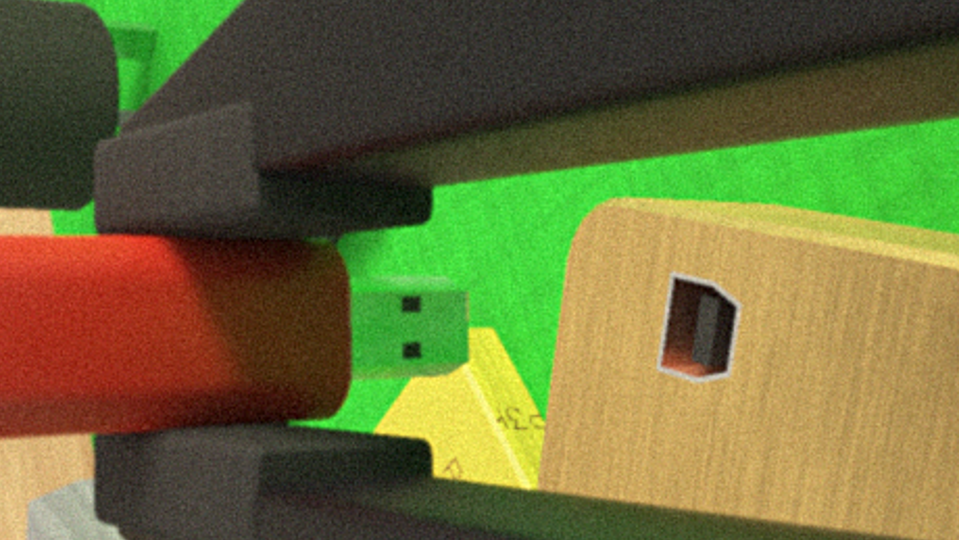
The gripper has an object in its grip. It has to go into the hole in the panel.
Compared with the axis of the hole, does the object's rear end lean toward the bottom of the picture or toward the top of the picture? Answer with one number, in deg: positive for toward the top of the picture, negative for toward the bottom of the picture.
-1
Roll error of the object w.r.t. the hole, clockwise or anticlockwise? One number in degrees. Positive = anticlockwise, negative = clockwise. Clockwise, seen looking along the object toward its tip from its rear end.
12
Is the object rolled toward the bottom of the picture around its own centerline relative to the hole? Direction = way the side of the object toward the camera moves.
no
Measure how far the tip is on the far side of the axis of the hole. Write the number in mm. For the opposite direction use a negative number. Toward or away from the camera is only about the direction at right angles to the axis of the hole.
-3.6
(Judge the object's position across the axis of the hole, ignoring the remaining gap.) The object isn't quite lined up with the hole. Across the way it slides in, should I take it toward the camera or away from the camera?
away
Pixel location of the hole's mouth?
(699, 330)
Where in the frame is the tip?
(443, 326)
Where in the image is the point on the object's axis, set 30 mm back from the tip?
(98, 334)
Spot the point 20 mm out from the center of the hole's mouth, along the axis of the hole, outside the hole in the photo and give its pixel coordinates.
(534, 332)
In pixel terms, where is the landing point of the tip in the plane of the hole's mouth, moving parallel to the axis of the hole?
(729, 323)
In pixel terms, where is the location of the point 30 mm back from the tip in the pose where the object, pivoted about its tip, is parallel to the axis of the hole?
(101, 329)
